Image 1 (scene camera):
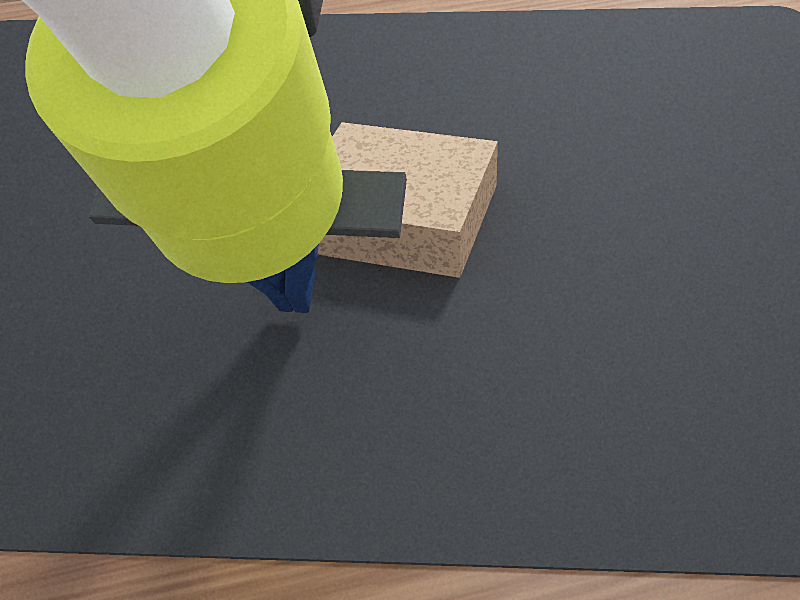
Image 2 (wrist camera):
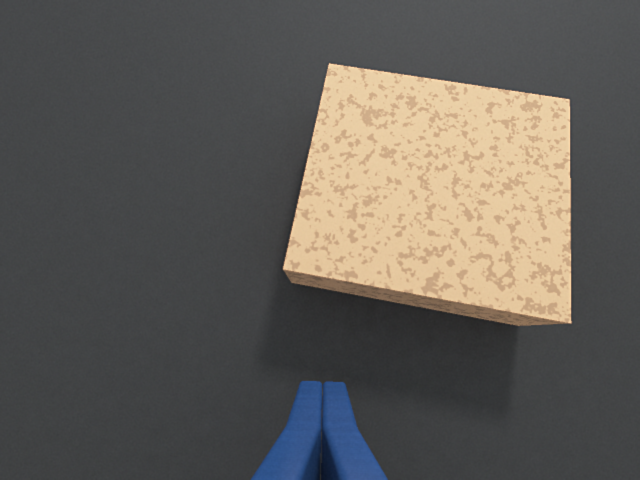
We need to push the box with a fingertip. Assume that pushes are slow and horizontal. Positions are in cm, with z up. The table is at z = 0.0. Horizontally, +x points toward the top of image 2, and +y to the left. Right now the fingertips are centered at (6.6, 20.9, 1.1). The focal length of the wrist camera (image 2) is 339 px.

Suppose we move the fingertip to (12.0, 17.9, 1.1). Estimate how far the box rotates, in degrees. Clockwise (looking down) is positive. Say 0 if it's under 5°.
0
